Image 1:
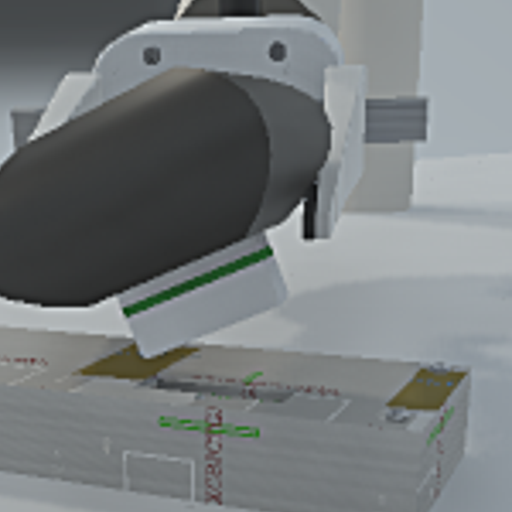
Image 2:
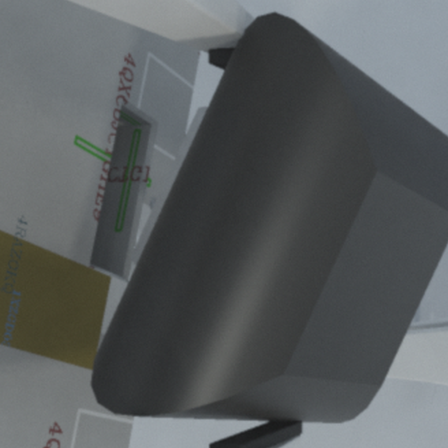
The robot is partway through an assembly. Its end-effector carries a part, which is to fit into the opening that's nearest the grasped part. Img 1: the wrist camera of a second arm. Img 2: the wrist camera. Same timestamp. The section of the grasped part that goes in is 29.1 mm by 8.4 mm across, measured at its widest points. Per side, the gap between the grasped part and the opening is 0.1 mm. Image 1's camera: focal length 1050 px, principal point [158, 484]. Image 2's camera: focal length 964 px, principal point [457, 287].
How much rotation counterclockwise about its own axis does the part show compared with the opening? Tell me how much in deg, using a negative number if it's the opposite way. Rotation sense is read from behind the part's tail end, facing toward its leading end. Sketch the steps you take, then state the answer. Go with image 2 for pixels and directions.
Across its leading end, its midline runs from [146, 261] to [212, 115]
Matched to the opening, that would run from [139, 258] to [218, 118]
So it's rolled about 8° counterclockwise
Answer: +8
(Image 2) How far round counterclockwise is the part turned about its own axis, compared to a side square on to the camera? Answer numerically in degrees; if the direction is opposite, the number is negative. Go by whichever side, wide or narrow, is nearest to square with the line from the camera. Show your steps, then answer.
Across its leading end, its midline runs from [146, 261] to [212, 115]
Square to the camera, that would run from [142, 260] to [215, 117]
So it's rolled about 4° counterclockwise
Answer: +4
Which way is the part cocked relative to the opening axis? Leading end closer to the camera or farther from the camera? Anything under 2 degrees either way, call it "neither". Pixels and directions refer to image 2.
farther
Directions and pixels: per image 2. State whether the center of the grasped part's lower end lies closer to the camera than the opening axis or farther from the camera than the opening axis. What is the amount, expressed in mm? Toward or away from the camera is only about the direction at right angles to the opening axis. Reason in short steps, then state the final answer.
Image 2: leading end at [179, 188], opening at [125, 190]
Image 1: leading end at [216, 329], opening at [216, 387]
Let g be the gap along the axis, d the offset away from image 2's camera, and s the offset downward in image 2
s ≈ -0.1 mm
In image 2 it looks 8.8 mm out along the axis: 0.77 g + 0.63 d = 8.8
In image 1 it looks 11.0 mm out along the axis: 0.96 g - 0.27 d = 11.0
Solving: g = 11.5 mm, d = 0.0 mm
Answer: 0.0 mm
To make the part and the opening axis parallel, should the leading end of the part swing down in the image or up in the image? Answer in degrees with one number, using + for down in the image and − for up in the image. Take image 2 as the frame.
+22
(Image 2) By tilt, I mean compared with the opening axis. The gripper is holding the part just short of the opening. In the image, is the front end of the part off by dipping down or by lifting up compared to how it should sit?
up
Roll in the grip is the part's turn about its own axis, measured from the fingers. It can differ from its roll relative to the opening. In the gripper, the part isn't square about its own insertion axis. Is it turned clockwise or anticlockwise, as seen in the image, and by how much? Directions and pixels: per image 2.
clockwise, 10°
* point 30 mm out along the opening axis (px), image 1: [215, 230]
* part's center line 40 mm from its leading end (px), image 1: [133, 127]
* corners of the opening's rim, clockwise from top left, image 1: [138, 385], [157, 375], [295, 389], [280, 401]
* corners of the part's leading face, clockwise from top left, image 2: [198, 107], [226, 122], [161, 265], [130, 257]
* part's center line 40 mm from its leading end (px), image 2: [361, 279]
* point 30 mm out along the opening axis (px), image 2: [272, 185]
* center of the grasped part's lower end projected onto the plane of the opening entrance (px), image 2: [125, 190]
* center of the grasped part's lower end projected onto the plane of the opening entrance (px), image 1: [216, 387]
